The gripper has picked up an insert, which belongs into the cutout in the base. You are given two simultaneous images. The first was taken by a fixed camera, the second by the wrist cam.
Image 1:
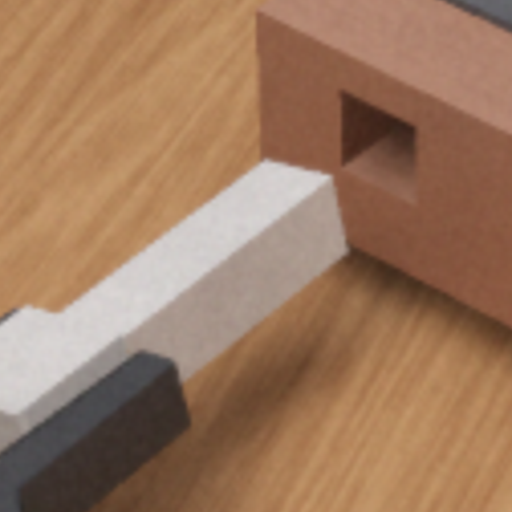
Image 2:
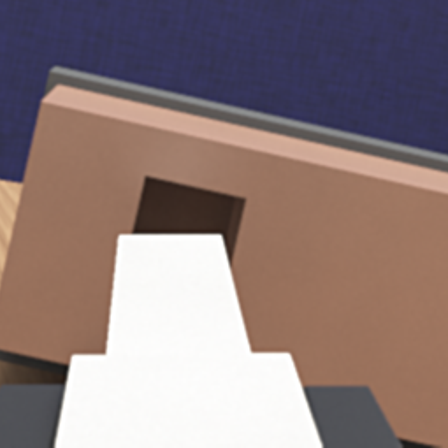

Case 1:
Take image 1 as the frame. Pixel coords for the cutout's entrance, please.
(378, 147)

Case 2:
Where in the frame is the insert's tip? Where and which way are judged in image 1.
(306, 206)

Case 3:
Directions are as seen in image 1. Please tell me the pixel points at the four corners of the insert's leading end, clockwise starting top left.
(265, 160), (331, 176), (347, 252), (281, 234)

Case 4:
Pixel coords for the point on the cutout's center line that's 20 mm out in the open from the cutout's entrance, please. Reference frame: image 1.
(302, 202)

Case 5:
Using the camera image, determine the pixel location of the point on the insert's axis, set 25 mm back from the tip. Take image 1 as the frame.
(211, 279)

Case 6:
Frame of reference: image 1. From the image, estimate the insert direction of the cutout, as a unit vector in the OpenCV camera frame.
[0.61, -0.53, 0.59]

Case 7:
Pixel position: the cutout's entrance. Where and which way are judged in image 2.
(184, 237)

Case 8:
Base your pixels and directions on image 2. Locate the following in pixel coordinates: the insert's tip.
(169, 285)

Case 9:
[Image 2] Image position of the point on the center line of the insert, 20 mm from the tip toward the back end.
(172, 333)

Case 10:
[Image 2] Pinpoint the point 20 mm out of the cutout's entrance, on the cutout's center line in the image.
(183, 273)

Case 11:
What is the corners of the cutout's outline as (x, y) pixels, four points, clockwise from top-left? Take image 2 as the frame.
(145, 175), (246, 198), (223, 299), (121, 276)

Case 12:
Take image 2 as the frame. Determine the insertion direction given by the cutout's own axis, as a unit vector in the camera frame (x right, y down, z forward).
[-0.02, -0.02, 1.00]

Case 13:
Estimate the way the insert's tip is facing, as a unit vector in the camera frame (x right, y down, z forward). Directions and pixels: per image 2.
[-0.05, -0.02, 1.00]

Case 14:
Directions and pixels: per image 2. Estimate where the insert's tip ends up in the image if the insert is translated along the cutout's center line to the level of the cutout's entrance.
(171, 253)

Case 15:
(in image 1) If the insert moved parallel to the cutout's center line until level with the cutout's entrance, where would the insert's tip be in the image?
(372, 158)

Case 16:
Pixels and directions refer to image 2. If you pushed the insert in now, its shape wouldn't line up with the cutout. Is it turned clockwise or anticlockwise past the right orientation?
It's turned anticlockwise past it.

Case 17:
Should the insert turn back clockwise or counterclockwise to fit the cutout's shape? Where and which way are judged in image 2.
clockwise

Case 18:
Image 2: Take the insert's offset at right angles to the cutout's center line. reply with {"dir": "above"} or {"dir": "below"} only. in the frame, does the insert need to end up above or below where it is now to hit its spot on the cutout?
{"dir": "above"}

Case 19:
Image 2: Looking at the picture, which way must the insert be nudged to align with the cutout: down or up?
Up

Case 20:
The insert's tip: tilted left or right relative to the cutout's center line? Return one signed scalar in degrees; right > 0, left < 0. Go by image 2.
-2

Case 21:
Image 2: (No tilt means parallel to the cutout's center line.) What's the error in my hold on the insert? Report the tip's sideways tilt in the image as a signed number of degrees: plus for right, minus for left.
-2°

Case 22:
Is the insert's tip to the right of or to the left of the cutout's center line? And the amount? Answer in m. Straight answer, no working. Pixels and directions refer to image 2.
Left, 0.0021 m

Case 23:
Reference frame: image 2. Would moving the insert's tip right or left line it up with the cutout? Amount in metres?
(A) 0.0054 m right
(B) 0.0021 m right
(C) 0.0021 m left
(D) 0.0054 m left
B

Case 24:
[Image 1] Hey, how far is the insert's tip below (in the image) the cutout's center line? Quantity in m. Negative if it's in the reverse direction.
+0.0009

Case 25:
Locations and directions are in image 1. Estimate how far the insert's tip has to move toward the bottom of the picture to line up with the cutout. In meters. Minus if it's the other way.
-0.0009
